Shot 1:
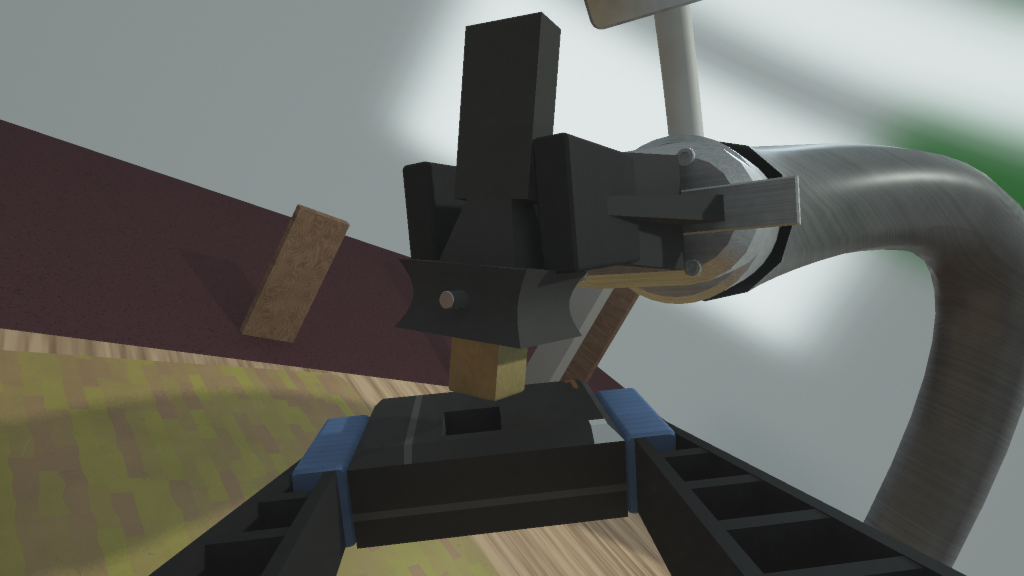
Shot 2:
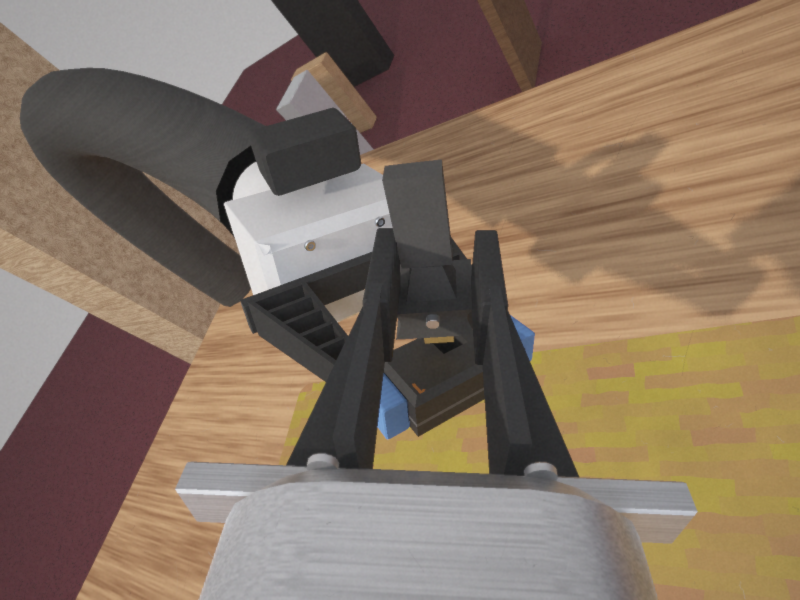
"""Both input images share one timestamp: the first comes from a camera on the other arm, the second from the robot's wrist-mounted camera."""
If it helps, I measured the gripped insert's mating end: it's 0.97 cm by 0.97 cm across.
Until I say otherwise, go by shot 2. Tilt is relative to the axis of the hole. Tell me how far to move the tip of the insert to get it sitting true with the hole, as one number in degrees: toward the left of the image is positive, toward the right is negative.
4°

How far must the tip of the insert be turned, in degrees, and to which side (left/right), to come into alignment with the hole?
4 degrees, left

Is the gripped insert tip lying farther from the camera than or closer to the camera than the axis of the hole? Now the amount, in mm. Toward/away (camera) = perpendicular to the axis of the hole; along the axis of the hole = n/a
closer, 2 mm

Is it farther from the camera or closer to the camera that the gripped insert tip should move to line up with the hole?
farther

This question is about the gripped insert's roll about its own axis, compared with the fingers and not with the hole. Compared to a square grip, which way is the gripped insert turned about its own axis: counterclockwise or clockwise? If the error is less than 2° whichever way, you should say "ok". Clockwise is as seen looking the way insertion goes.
ok

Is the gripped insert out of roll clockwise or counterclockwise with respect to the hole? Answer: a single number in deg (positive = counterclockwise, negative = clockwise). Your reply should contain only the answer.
-36

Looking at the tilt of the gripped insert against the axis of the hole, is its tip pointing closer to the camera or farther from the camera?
farther

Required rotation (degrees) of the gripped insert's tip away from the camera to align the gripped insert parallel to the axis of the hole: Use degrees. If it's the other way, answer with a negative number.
-10
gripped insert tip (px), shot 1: (486, 391)
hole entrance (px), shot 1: (472, 420)
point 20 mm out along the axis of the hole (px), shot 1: (462, 310)
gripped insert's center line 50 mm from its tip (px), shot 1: (507, 103)
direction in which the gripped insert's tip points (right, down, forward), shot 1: [-0.07, 1.00, 0.06]
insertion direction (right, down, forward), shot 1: [0.07, 0.98, 0.17]
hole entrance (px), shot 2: (447, 340)
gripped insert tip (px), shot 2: (439, 332)
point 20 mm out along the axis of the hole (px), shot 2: (445, 293)
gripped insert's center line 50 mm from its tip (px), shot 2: (419, 211)
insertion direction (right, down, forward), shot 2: [0.07, 0.81, 0.58]
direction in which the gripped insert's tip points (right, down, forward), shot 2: [0.15, 0.69, 0.71]
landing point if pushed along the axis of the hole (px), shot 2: (440, 343)
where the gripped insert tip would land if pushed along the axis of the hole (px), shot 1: (489, 418)
